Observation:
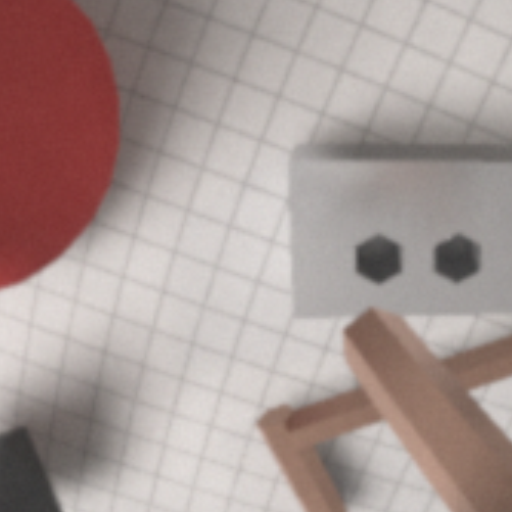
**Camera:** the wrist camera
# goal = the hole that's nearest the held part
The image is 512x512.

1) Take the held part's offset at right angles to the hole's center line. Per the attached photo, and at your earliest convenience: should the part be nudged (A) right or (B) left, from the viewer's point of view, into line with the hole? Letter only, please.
A

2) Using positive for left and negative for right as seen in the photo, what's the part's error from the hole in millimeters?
+2.0 mm

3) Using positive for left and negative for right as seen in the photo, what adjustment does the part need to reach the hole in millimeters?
-2.0 mm

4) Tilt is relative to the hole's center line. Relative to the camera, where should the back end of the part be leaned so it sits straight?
Toward the camera

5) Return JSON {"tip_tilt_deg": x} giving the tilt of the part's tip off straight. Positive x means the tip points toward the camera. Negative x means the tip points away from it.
{"tip_tilt_deg": 6}

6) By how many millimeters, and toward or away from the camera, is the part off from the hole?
2.5 mm toward the camera.

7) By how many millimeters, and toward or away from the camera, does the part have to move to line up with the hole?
2.5 mm away from the camera.

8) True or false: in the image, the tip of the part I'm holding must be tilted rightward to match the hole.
True
